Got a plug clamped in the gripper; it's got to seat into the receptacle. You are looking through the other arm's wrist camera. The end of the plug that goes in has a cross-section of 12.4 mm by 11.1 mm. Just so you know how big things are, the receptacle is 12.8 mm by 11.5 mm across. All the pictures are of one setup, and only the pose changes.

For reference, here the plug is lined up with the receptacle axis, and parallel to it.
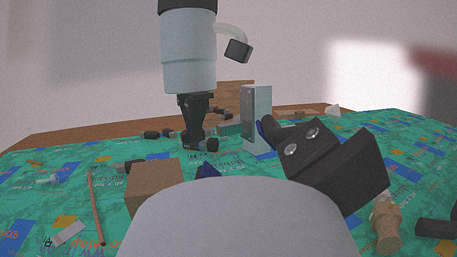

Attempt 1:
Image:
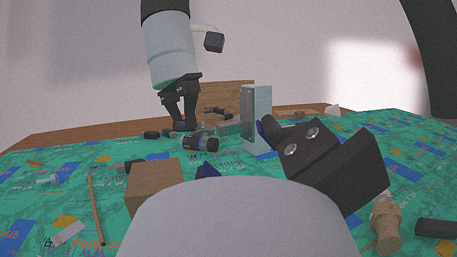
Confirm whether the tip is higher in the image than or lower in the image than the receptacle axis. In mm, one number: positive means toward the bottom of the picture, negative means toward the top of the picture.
-11.4

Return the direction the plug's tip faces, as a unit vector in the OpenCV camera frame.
[1.00, -0.03, -0.01]

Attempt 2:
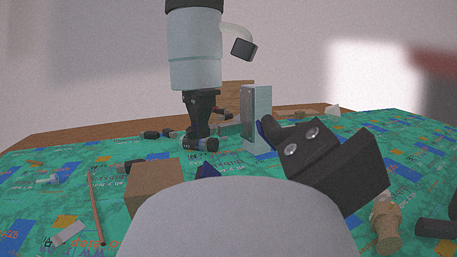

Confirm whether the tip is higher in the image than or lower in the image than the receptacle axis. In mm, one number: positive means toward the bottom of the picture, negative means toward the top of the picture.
-4.0

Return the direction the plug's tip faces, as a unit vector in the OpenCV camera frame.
[0.90, -0.17, 0.40]

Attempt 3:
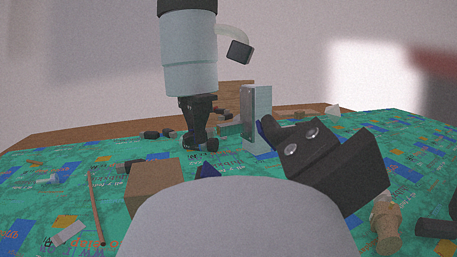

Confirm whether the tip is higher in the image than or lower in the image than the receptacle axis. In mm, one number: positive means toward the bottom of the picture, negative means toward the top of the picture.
0.8

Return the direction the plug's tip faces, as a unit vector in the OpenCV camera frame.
[0.89, -0.25, 0.38]

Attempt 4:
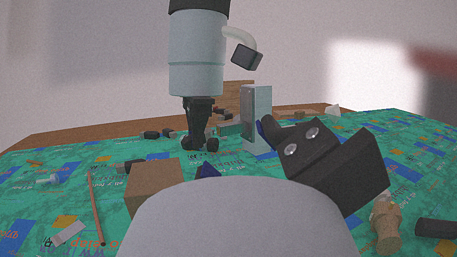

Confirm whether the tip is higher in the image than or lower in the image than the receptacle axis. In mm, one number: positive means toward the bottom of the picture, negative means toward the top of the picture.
0.8

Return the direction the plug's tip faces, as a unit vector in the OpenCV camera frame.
[0.73, -0.37, 0.58]

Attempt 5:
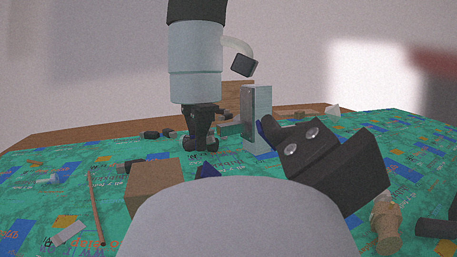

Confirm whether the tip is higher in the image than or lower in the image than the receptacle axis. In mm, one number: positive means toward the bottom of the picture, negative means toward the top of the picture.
10.5

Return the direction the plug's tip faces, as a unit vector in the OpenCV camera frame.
[0.95, -0.26, 0.15]
